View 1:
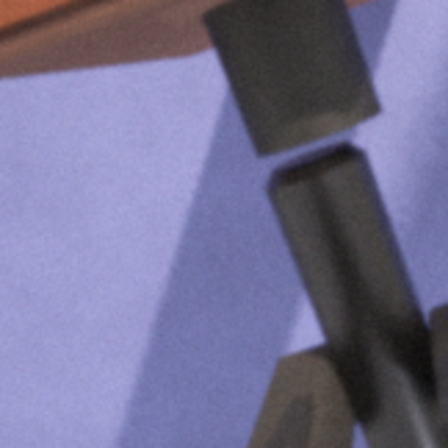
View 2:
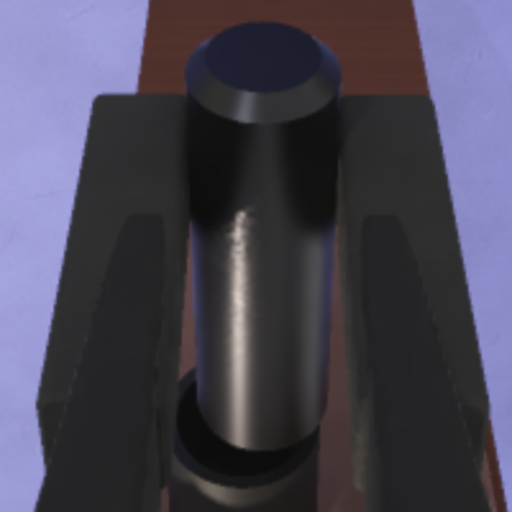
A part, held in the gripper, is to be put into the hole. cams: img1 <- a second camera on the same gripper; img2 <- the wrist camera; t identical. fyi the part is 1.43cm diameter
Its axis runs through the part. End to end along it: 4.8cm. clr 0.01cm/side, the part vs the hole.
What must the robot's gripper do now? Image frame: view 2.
Shift the part 2.2 mm left. Then slide it straight in.
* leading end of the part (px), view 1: (309, 155)
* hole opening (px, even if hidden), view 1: (319, 133)
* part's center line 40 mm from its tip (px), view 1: (408, 418)
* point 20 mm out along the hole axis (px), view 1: (372, 274)
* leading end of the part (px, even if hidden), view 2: (262, 403)
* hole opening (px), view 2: (242, 417)
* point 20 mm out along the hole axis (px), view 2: (240, 289)
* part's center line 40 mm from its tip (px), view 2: (263, 120)
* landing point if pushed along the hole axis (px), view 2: (262, 416)
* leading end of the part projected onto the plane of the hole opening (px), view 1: (303, 139)
